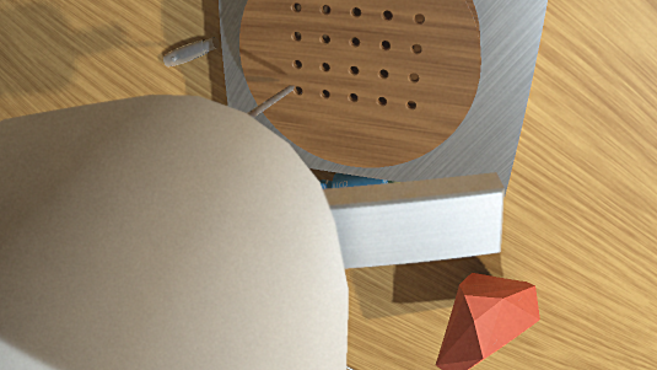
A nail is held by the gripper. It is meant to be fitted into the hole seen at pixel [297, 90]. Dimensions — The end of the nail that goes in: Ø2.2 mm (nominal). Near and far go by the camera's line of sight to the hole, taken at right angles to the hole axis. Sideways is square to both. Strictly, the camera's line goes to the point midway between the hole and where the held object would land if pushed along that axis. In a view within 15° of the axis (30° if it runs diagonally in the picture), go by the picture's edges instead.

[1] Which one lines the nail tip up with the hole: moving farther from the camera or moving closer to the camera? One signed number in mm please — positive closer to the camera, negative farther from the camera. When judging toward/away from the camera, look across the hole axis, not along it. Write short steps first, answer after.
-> Tip at [294, 85], hole at [297, 90]
Gap along the axis ≈ 6.2 mm
Pushed straight in, it lands at [299, 79]
Its miss has a component of 10.3 px closer to the camera
Scale that way ≈ 2.25 px/mm
Offset = 10.3 / 2.25 = 4.6 mm
Answer: -4.6
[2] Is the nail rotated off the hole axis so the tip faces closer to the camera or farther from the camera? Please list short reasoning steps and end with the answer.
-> Tip at [294, 85]
30 mm back along its center line: [257, 110]
If it were straight, that would be at [260, 125]
The difference has a component of 8.2 px closer to the camera
At about 2.55 px/mm, that's 8.2 / 2.55 = 3.2 mm
Its back end leans asin(3.2 / 30) = 6° that way, so its tip points farther from the camera
Answer: farther
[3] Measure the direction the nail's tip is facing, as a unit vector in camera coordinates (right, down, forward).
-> [0.16, -0.34, 0.92]
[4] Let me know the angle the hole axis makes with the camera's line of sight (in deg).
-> 33°
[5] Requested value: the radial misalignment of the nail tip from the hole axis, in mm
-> 5.1 mm
